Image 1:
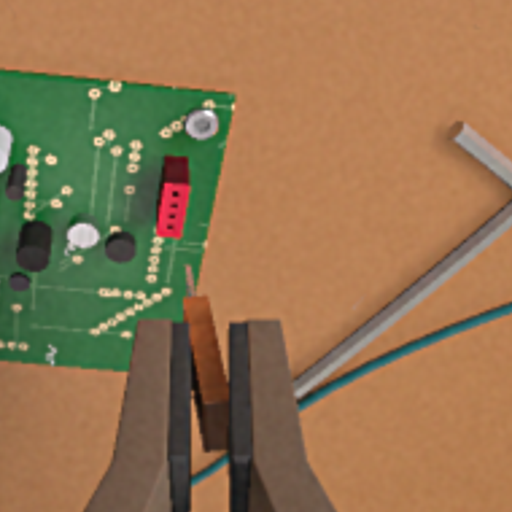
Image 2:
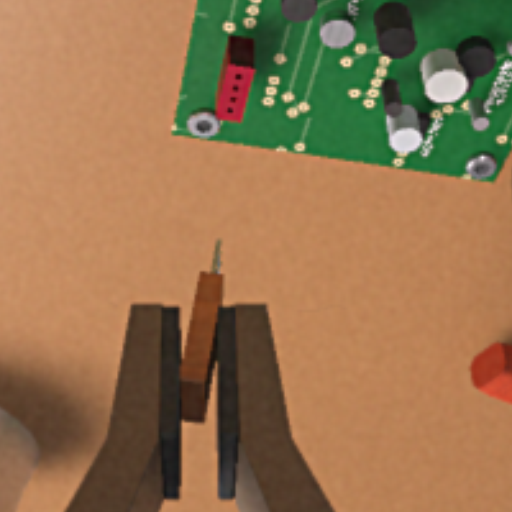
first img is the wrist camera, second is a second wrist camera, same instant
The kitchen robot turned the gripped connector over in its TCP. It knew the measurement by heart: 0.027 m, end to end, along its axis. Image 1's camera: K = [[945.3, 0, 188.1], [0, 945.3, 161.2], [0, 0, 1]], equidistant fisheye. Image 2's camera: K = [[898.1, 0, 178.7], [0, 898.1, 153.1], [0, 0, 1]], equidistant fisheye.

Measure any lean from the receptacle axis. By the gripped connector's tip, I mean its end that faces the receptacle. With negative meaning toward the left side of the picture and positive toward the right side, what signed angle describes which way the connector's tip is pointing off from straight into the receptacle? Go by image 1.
-6°

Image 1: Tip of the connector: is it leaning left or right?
Left.

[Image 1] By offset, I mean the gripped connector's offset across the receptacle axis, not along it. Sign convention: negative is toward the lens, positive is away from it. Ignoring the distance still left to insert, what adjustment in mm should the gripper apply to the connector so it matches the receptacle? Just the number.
8.8

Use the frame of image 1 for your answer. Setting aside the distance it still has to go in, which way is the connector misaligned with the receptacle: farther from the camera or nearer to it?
Nearer

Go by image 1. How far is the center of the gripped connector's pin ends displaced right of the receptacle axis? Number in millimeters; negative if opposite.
1.9

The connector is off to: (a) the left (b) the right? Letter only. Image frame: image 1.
b

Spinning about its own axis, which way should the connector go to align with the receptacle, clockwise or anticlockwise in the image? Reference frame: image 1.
It should go clockwise.

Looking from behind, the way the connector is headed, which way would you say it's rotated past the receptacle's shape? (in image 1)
Counterclockwise.

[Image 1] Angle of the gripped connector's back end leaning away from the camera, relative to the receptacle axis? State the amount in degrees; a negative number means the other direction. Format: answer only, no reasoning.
2

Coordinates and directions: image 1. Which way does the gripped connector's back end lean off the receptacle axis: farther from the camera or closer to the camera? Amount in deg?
2° farther
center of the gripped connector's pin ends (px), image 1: (188, 285)
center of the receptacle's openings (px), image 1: (173, 211)
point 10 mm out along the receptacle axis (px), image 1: (174, 247)
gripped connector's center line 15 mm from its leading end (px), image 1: (203, 360)
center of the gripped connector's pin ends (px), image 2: (218, 257)
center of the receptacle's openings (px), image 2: (234, 94)
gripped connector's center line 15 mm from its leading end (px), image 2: (204, 334)
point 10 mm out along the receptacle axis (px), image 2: (233, 133)
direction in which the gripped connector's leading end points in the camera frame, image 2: [0.16, -0.66, 0.73]
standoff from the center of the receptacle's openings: 28.9 mm
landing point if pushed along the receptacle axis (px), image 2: (223, 132)
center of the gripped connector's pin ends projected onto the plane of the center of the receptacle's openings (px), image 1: (182, 171)

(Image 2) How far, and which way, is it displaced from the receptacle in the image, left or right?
1.8 mm left

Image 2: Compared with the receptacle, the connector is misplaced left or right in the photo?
Left
